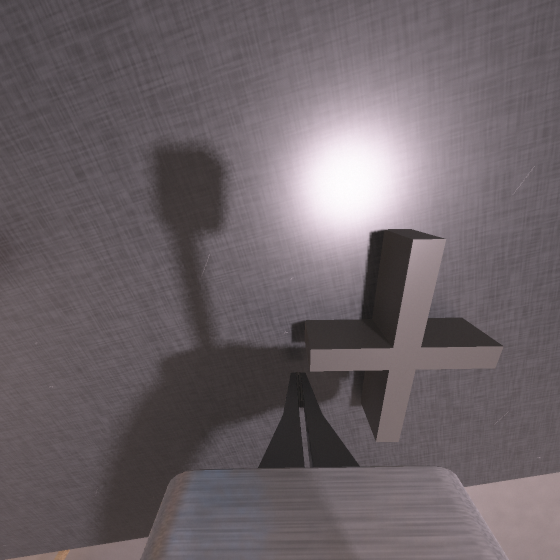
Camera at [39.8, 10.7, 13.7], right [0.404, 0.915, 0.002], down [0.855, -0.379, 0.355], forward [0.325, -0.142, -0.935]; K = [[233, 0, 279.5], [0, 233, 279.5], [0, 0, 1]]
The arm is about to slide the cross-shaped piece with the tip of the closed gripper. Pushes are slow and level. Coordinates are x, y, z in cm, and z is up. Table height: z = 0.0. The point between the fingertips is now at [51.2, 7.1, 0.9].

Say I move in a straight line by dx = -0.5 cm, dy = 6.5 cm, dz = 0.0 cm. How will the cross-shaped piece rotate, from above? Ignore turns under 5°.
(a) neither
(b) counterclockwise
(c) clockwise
a

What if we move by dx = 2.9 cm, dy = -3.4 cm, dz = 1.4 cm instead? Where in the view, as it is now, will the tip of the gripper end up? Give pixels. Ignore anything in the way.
[270, 435]
